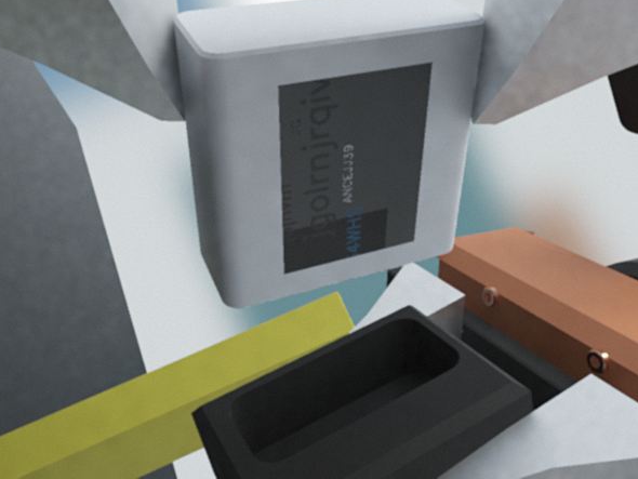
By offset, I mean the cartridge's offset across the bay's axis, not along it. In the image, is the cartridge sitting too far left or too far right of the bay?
Right

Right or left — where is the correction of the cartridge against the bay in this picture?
Left

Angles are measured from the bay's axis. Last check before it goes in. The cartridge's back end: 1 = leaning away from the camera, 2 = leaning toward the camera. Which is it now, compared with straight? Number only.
2

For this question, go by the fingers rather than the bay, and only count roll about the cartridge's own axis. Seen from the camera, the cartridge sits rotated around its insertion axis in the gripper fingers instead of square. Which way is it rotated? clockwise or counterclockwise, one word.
counterclockwise

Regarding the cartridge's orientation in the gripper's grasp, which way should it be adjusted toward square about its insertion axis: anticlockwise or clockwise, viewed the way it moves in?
Clockwise

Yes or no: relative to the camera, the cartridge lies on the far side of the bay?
No

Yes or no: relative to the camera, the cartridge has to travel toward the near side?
No

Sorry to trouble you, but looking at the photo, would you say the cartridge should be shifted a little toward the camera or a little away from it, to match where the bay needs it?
away

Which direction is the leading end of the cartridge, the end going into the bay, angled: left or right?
left

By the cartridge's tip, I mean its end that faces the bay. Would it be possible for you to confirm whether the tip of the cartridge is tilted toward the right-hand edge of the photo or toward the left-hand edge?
It is tilted toward the left-hand edge.

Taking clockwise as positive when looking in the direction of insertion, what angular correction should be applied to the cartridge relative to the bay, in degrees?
-5°
